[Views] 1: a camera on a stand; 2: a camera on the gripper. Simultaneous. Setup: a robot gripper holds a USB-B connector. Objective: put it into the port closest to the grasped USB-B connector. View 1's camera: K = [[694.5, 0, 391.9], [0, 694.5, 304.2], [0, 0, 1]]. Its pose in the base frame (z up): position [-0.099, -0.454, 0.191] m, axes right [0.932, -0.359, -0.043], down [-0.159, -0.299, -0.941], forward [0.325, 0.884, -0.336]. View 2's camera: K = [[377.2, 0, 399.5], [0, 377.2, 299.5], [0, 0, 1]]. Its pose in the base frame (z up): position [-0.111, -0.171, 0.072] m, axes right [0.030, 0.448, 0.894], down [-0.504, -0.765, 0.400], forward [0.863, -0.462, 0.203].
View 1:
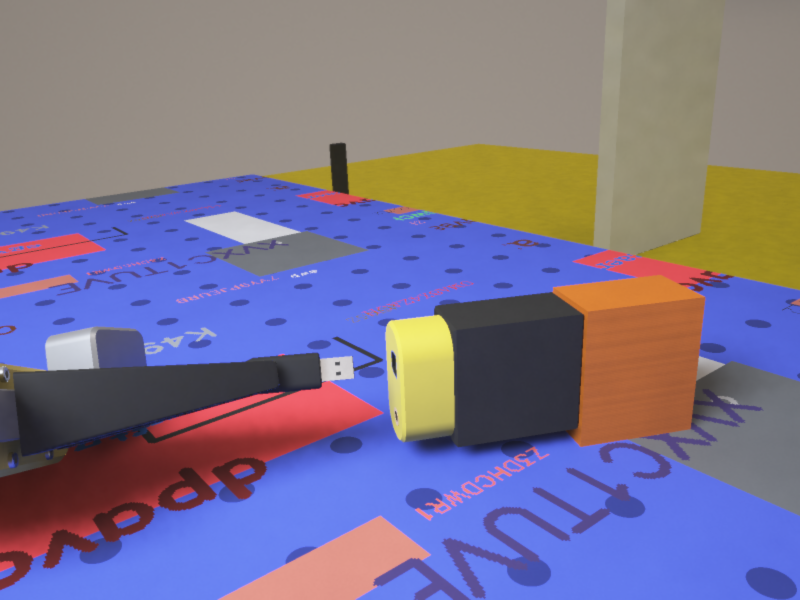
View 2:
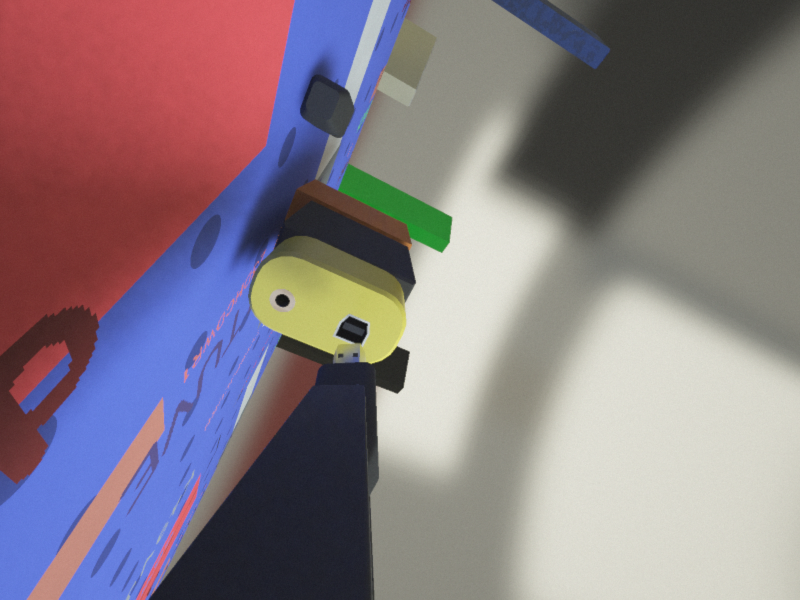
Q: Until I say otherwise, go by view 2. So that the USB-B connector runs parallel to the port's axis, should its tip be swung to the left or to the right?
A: right

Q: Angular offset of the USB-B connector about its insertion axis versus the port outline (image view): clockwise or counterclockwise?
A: counterclockwise

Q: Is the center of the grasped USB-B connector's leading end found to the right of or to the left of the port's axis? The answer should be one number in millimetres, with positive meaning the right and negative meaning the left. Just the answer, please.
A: 0.2

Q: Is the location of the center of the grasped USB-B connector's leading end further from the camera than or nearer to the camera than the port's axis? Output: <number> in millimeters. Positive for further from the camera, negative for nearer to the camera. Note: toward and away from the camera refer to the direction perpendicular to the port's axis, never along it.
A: -0.6

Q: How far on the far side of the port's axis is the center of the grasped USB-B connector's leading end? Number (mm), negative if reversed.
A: -0.6
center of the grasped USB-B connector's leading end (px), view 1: (352, 367)
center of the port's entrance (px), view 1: (393, 363)
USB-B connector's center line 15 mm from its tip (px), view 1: (311, 371)
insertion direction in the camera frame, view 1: [0.98, -0.11, 0.19]
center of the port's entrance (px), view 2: (353, 330)
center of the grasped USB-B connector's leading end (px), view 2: (350, 355)
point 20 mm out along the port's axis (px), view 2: (347, 367)
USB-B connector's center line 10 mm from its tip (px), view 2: (348, 378)
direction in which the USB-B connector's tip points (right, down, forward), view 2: [-0.08, -0.40, 0.91]
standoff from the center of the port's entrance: 15.3 mm
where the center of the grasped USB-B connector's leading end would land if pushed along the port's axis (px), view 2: (354, 328)
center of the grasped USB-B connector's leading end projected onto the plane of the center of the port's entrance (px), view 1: (393, 362)
